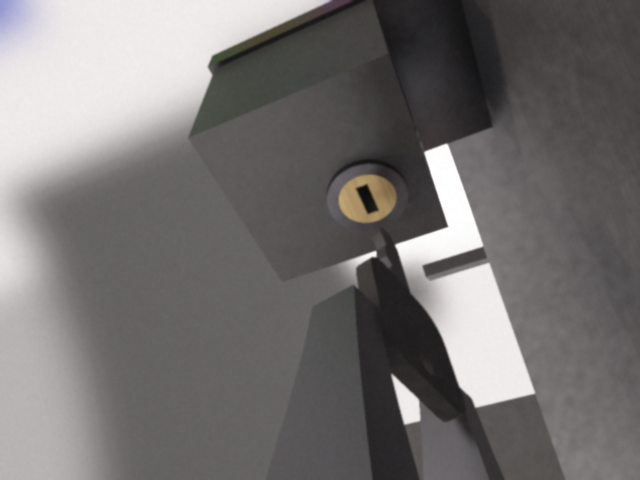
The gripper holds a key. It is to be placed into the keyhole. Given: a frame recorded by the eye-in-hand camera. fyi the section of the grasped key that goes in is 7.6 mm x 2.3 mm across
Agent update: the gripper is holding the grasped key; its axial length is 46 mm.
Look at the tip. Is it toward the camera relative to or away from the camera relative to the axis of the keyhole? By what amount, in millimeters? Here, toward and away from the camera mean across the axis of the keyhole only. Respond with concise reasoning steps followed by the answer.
Tip at x=382, y=233, keyhole at x=367, y=199
Gap along the axis ≈ 8.4 mm
Pushed straight in, it lands at x=378, y=211
Its miss has a component of 14.0 px away from the camera
Scale that way ≈ 3.41 px/mm
Offset = 14.0 / 3.41 = 4.1 mm
Answer: Away, 4.1 mm
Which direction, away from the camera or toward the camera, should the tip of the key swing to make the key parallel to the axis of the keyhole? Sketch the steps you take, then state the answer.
If it were straight, the key would be seen about 39° from end-on
It's seen about 34° from end-on
Its rear end leans 39 - 34 = 5° toward the camera, so its tip points away from the camera
Answer: Toward
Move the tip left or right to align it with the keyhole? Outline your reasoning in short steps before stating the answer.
Tip at x=382, y=233, keyhole at x=367, y=199
Gap along the axis ≈ 8.4 mm
Pushed straight in, it lands at x=378, y=211
Its miss has a component of 9.1 px right
Scale that way ≈ 4.21 px/mm
Offset = 9.1 / 4.21 = 2.2 mm
Answer: Left
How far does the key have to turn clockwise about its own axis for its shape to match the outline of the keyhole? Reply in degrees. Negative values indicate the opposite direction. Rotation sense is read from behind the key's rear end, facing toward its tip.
15
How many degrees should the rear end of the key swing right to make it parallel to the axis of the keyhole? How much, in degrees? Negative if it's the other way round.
-3
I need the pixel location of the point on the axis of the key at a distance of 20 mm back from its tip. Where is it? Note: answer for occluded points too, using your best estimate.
x=396, y=288
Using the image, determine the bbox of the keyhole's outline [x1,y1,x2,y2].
[355, 183, 379, 214]
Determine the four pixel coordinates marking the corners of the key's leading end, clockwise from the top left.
x=375, y=232, x=383, y=227, x=388, y=233, x=380, y=239
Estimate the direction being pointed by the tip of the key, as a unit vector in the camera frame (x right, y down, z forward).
[-0.05, -0.56, 0.83]
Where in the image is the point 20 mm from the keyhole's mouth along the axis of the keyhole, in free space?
x=375, y=254
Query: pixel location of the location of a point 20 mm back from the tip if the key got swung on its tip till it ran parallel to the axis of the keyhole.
x=392, y=295
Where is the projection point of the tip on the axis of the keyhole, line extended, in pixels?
x=370, y=220
